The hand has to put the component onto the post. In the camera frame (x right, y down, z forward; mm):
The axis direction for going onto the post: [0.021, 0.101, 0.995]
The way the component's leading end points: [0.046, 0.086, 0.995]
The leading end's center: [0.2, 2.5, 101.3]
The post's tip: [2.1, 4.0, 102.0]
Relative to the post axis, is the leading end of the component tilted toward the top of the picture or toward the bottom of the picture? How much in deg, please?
up, 0.9°
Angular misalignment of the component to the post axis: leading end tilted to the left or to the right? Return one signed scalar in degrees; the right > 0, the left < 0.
1.4
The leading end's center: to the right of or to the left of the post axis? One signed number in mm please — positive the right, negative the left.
-1.8
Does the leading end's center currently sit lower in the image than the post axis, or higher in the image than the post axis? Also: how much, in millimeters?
higher, 1.4 mm
